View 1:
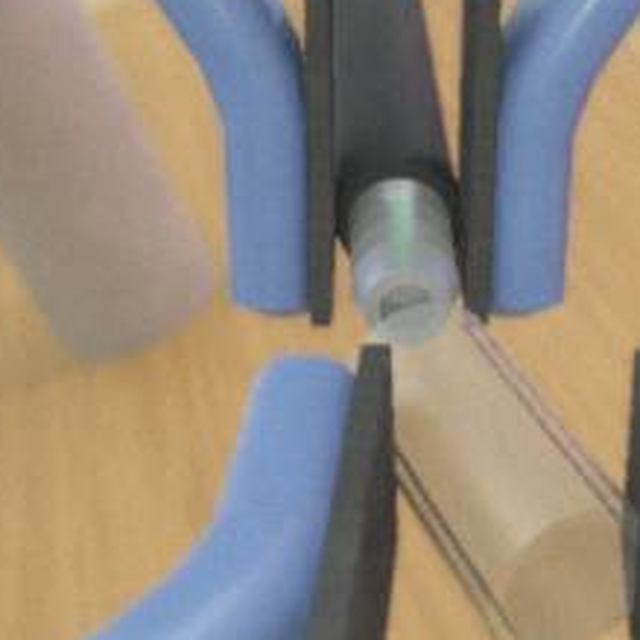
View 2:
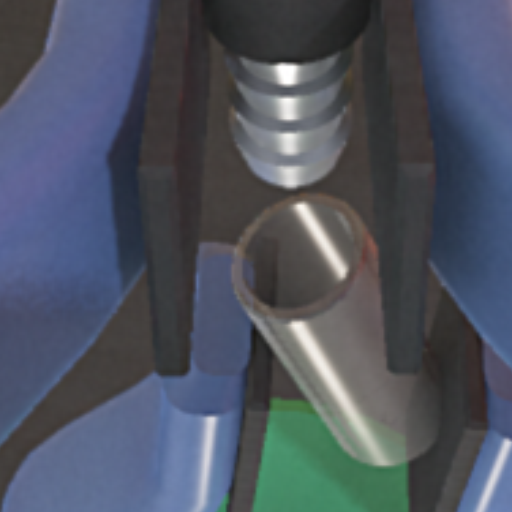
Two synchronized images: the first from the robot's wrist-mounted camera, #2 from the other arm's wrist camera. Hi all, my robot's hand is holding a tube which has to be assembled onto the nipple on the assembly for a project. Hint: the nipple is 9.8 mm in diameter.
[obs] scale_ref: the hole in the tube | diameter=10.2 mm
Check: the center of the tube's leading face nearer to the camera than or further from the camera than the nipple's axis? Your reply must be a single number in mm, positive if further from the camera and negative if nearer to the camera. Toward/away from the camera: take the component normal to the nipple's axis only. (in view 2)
-2

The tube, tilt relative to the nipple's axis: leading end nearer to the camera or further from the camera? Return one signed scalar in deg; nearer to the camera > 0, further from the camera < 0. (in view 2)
0

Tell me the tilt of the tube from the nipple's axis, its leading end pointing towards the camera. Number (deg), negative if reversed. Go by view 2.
0

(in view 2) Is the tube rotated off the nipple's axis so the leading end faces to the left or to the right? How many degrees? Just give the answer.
19 deg left

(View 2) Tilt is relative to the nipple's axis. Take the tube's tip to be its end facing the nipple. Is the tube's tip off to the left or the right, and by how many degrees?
The left, 19°

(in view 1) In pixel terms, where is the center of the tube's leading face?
(417, 369)

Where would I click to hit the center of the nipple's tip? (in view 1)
(407, 308)

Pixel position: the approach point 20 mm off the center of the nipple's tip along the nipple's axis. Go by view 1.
(421, 446)

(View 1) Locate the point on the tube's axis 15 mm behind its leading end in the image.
(498, 480)

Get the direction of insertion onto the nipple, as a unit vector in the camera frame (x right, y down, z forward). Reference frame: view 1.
[-0.12, -0.55, 0.83]

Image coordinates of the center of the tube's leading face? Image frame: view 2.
(297, 254)

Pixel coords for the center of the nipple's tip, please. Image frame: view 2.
(292, 147)

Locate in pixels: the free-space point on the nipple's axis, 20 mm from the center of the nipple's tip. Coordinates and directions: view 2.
(296, 289)

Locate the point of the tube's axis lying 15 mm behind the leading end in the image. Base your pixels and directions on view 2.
(352, 342)

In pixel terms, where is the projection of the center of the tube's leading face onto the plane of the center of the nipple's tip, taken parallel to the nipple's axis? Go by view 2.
(294, 164)

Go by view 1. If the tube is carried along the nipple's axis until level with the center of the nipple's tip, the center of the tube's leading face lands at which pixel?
(409, 291)

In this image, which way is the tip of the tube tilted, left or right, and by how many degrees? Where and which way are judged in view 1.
Left, 19 degrees

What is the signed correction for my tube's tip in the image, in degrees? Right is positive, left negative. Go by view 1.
19°

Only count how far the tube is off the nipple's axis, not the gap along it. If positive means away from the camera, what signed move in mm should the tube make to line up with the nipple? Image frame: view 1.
+2 mm

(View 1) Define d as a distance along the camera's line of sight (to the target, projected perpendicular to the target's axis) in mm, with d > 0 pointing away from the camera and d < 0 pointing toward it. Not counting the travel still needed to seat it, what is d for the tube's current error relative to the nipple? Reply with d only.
-2
